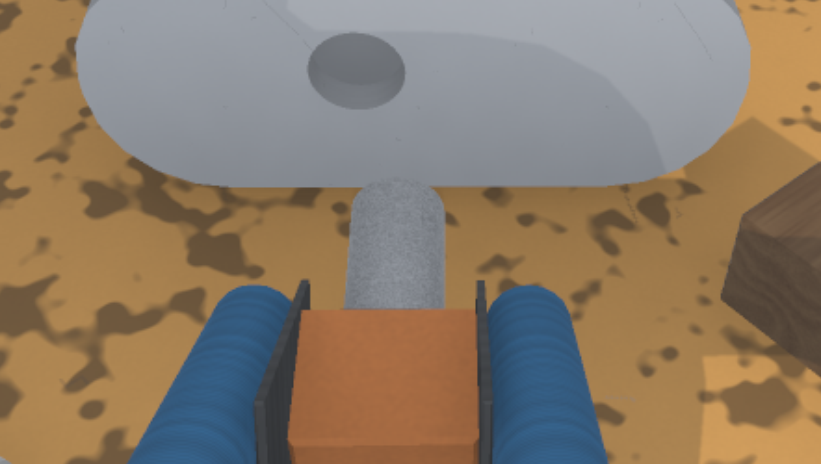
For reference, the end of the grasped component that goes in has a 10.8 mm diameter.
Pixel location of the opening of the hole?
(356, 72)

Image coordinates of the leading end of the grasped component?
(398, 211)

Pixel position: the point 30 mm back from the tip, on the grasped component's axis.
(390, 423)

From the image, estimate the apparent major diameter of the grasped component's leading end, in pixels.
92 px

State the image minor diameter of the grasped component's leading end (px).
65 px

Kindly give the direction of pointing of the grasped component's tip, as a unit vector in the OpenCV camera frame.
[-0.04, -0.72, 0.69]

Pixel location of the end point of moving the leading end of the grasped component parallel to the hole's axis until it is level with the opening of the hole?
(401, 85)

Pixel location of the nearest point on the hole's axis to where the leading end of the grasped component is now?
(348, 198)

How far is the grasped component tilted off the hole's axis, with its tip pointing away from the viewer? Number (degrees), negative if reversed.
1

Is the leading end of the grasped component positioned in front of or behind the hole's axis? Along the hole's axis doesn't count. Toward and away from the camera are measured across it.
behind

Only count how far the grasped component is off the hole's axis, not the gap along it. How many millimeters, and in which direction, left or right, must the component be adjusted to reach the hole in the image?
5.8 mm, left

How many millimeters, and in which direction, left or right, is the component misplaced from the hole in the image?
5.8 mm, right

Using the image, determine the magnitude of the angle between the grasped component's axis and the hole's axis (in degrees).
1°
